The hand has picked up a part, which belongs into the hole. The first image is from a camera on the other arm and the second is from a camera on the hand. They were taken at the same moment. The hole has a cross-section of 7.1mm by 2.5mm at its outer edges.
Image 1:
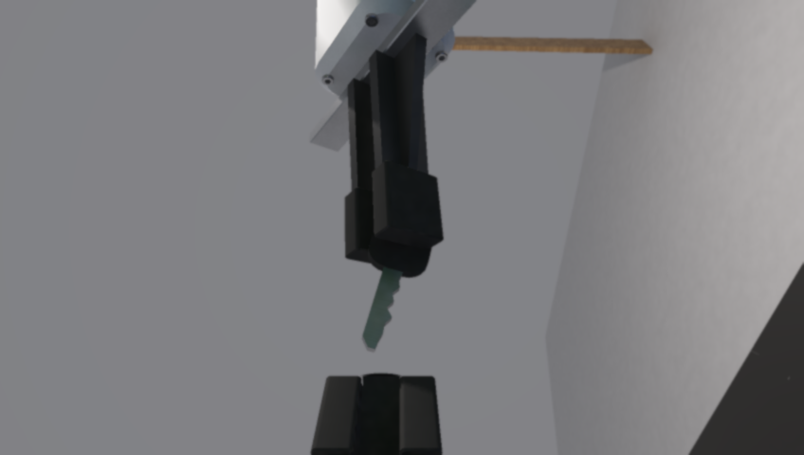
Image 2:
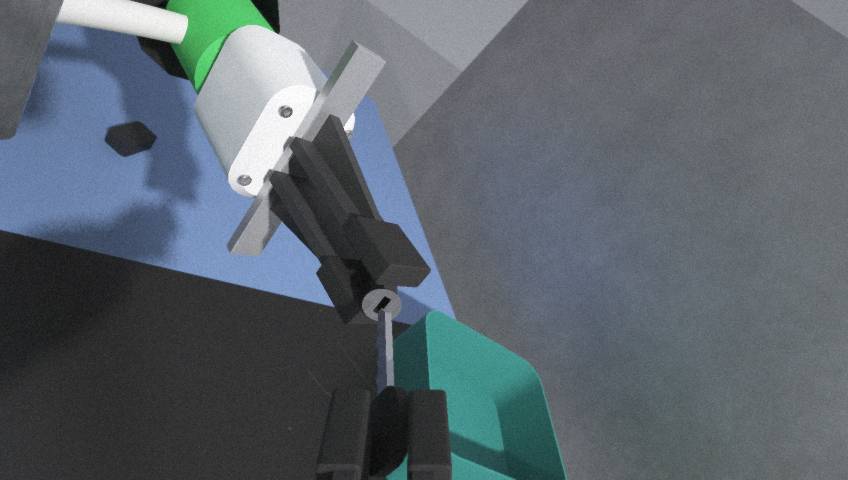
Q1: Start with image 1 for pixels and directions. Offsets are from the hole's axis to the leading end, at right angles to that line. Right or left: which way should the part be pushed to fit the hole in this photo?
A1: It should be pushed to the right.
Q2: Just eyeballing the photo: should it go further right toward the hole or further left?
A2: It should go further right.
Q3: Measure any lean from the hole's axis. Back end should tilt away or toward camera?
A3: toward
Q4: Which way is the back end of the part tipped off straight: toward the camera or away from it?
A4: The back end is tipped away from the camera.
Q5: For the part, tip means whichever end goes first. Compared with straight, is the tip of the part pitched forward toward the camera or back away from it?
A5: The tip is pitched forward toward the camera.
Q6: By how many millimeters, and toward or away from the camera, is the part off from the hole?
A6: 1 mm toward the camera.
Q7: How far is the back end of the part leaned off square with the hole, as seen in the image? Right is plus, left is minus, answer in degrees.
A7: 13°
